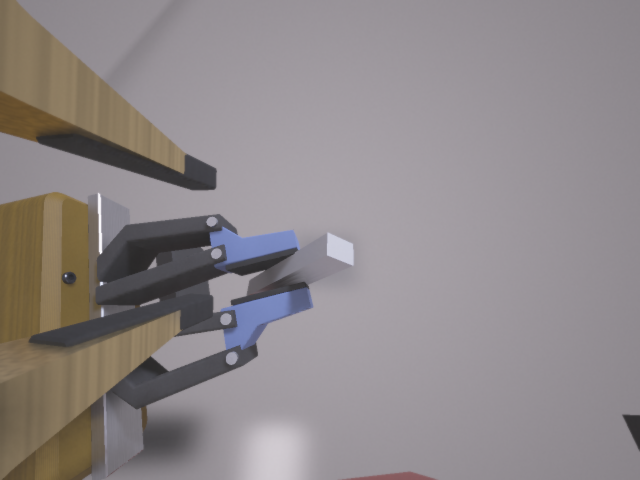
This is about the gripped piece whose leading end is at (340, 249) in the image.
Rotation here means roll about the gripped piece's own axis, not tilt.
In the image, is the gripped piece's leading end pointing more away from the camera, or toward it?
Toward
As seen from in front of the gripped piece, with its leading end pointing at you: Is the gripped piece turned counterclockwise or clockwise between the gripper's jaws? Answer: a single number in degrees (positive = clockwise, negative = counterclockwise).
+22
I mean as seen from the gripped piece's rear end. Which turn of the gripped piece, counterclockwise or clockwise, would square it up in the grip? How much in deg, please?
Clockwise, 22 deg
